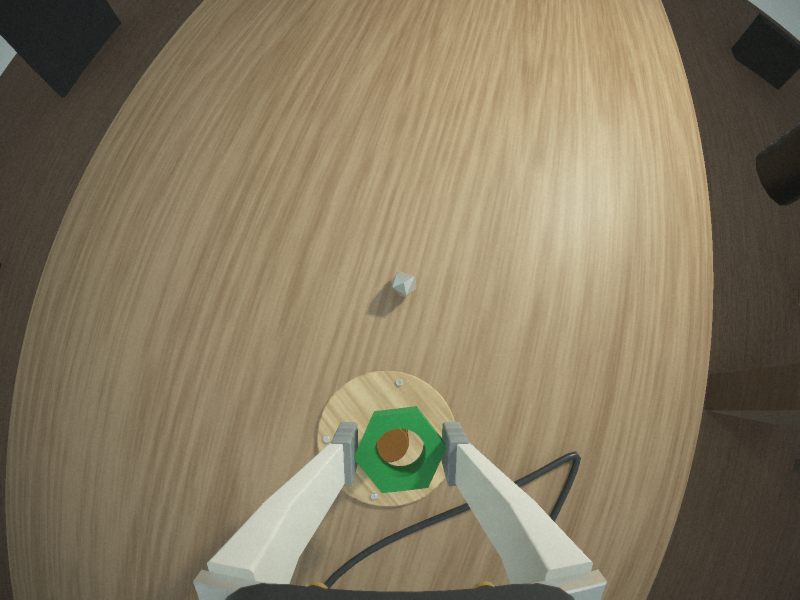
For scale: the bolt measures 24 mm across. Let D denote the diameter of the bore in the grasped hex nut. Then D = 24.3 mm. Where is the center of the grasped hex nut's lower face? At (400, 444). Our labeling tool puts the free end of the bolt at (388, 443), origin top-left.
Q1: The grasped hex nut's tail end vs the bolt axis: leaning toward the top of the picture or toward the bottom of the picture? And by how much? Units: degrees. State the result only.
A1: down, 4 degrees
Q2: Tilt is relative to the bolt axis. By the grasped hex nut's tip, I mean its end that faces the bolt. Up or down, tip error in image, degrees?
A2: Up 4°
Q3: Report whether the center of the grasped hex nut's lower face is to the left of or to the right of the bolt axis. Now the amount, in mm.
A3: right, 6.8 mm
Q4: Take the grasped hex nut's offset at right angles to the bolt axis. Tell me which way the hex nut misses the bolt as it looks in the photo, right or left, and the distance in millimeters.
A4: Right, 6.8 millimeters
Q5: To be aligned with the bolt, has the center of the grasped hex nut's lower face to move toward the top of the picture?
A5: no
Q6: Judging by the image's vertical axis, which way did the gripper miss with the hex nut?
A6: Up
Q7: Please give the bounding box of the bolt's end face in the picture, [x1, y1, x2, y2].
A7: [370, 425, 407, 461]
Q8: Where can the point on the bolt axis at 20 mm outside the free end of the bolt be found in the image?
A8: (387, 449)
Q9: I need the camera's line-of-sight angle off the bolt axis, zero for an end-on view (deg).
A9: 9 degrees
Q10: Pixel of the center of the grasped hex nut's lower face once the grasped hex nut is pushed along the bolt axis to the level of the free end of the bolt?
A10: (400, 438)
